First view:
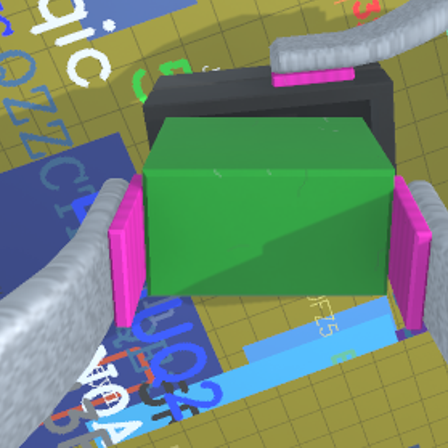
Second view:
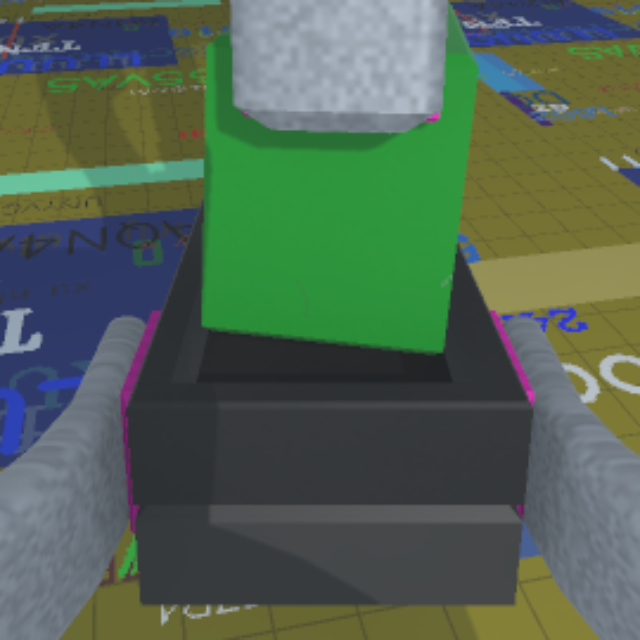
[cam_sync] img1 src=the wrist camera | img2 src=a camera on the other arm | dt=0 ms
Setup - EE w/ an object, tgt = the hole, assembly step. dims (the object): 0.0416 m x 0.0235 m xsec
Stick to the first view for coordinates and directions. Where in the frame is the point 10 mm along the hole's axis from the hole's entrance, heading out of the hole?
[275, 192]
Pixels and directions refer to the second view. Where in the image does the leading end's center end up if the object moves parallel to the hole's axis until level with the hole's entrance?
[336, 266]
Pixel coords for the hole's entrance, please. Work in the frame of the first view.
[274, 170]
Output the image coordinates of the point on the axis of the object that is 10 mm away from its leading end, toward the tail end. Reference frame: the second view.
[342, 179]
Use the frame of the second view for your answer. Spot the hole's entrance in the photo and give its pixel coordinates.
[323, 274]
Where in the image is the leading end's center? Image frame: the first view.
[263, 166]
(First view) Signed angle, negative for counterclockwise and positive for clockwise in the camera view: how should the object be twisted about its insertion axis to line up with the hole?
-6.3°
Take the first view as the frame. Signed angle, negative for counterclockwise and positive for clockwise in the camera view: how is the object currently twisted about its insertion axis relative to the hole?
6.3°
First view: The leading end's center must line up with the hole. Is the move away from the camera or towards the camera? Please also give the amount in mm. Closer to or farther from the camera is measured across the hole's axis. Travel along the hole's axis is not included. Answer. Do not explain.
away, 1.4 mm
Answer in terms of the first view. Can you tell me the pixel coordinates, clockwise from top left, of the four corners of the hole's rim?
[159, 119], [378, 98], [383, 218], [178, 236]
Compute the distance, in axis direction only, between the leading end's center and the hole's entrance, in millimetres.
1.1 mm
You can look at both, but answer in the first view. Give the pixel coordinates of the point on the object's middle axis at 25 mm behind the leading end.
[267, 224]
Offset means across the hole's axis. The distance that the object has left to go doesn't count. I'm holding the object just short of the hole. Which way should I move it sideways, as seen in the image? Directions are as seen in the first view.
Right.
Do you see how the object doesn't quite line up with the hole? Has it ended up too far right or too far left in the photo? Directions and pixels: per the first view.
It's ended up too far left.
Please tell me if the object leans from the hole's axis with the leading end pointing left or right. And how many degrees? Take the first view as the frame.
left, 1.1°
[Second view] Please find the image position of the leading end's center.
[336, 257]
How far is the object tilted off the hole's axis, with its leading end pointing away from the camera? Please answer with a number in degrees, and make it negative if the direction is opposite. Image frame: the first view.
3.4
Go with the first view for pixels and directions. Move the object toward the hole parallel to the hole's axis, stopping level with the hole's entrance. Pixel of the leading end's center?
[263, 164]
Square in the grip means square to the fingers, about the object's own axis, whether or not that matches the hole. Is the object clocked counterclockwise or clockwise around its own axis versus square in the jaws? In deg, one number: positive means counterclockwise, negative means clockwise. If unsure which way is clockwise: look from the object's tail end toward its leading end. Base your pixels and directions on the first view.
0.0
